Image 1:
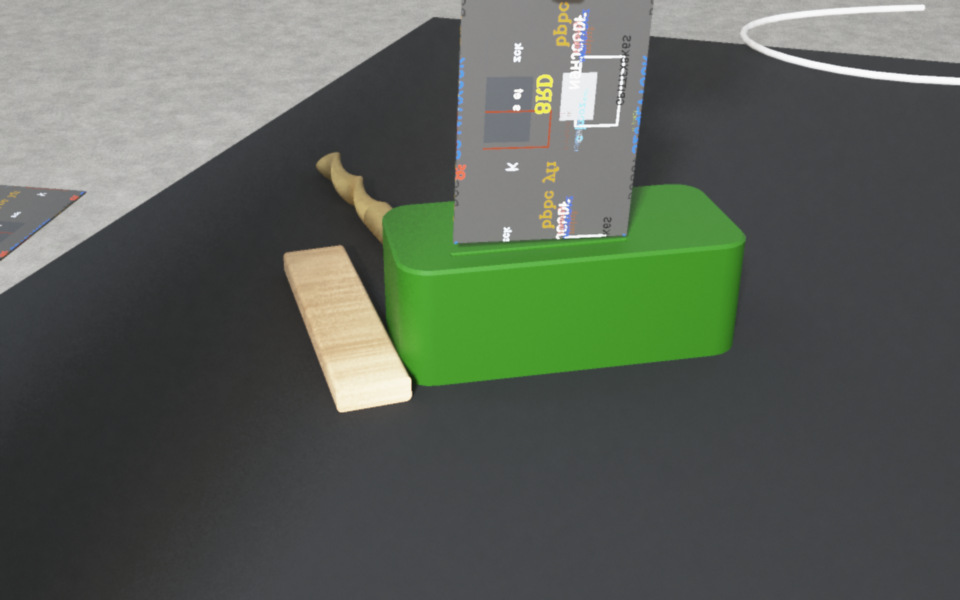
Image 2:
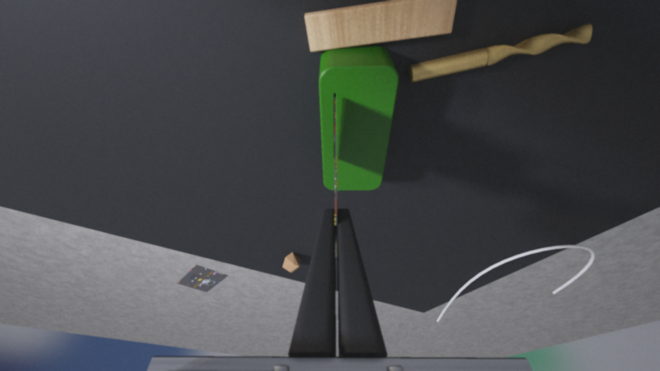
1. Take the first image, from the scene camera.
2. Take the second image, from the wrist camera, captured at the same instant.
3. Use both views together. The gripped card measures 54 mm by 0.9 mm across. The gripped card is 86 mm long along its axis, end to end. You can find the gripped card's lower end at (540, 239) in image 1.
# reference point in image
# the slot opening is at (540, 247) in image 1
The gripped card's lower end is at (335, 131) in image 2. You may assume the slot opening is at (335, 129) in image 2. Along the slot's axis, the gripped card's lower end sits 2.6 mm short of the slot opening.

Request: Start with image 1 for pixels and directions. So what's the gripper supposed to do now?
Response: Swing the gripped card's rear end 2° to the left, pivoting on its tip. Then slide it straight in.
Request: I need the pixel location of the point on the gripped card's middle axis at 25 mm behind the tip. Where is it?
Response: (546, 161)
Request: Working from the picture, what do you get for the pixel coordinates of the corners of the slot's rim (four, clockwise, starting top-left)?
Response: (455, 253), (622, 238), (624, 240), (456, 255)
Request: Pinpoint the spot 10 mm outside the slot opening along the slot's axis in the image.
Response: (541, 216)
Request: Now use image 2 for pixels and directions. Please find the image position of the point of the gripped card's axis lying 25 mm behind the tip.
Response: (335, 153)
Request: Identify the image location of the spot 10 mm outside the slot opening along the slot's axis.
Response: (335, 136)
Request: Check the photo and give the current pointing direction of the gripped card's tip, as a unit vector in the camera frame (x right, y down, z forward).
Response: [0.01, -0.73, 0.68]
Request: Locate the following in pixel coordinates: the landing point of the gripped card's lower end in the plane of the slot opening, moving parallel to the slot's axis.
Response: (335, 129)
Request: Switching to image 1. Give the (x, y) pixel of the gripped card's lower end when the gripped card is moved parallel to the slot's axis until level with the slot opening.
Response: (540, 247)
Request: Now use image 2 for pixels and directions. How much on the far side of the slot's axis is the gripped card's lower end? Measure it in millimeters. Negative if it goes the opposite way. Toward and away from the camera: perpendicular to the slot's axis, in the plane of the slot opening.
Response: 0.0
